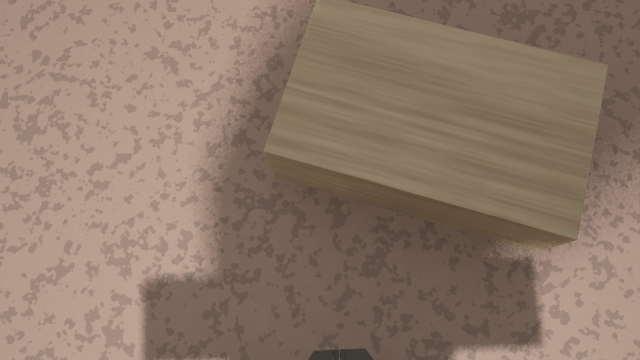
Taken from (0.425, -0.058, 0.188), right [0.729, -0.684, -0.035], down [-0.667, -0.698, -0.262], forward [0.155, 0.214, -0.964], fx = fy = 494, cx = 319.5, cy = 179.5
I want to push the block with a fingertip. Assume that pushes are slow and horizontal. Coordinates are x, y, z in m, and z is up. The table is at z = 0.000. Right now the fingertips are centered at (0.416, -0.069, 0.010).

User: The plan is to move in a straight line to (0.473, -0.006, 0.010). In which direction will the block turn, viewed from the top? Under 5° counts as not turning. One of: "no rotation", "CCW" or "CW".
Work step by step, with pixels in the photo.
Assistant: The push goes from (340, 359) to (334, 123).
In the photo, it goes mostly up.
The center of mass is at (429, 124). Projected to the push's height, it's at (426, 130).
The push's line passes left of the center of mass.
Pushing up, left of the center of mass, turns it clockwise.
Answer: CW
